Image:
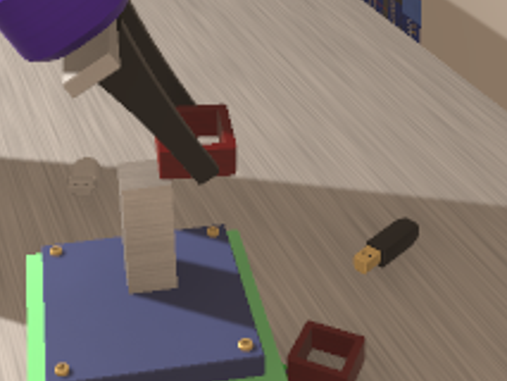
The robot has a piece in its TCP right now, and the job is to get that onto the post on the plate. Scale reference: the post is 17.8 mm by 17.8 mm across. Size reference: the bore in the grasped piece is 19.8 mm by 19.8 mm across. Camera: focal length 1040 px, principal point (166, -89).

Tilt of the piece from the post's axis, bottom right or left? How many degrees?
2° left
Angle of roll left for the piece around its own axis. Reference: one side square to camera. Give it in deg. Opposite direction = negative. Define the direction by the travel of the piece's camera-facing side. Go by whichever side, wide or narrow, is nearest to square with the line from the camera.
-6
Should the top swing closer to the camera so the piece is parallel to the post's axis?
no
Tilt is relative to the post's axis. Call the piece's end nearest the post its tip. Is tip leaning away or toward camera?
away
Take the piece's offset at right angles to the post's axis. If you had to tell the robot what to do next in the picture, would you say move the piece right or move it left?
I'd say move it left.
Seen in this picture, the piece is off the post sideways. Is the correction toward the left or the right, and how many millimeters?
Toward the left, 18 mm
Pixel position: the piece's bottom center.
(194, 154)
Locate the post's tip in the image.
(143, 173)
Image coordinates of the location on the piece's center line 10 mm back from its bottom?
(194, 131)
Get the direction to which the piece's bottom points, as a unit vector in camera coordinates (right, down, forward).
[0.01, 0.92, 0.40]
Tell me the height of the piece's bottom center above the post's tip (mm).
6
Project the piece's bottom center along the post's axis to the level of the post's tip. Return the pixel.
(194, 167)
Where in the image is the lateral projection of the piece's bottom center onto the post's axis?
(143, 160)
